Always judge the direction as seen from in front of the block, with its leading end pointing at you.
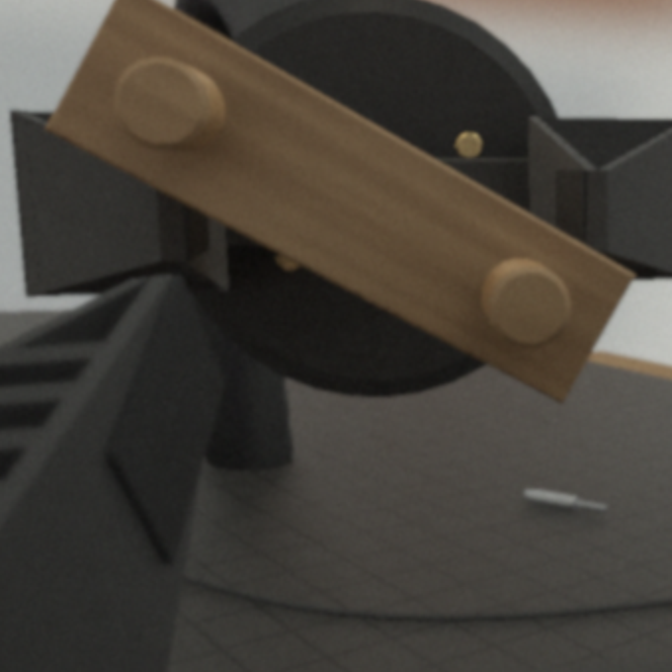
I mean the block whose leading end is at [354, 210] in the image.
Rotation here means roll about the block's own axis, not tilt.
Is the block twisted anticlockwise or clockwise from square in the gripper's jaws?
clockwise

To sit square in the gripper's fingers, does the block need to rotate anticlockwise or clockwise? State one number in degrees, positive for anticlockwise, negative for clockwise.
30
